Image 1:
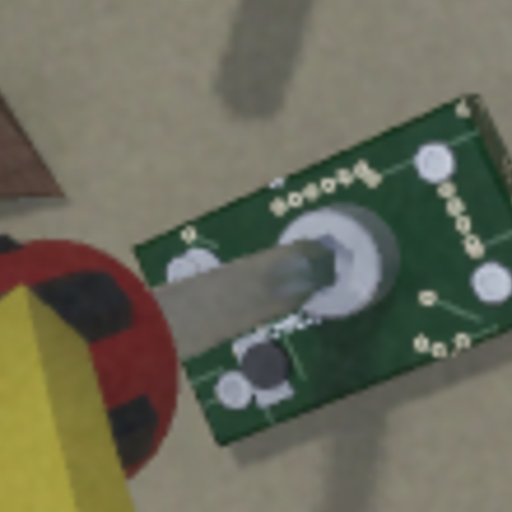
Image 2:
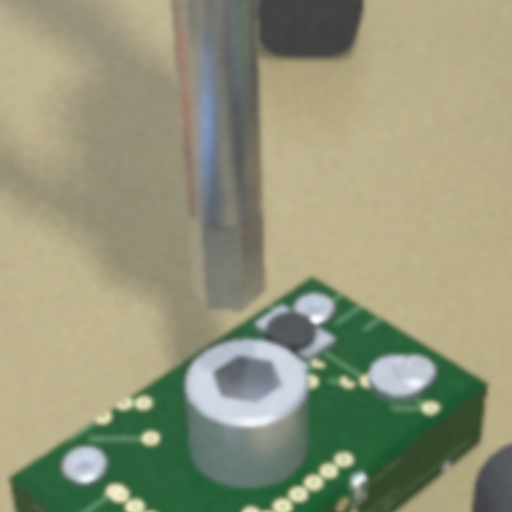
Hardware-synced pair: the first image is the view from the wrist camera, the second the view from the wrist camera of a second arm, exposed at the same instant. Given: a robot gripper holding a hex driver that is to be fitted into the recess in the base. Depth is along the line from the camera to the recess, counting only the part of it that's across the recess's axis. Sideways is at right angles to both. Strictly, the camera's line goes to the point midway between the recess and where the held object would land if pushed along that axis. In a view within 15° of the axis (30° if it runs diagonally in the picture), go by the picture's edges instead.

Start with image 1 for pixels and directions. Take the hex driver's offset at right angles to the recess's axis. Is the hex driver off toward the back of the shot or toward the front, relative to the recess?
Toward the front
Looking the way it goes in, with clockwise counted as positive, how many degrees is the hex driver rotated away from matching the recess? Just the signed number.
-11
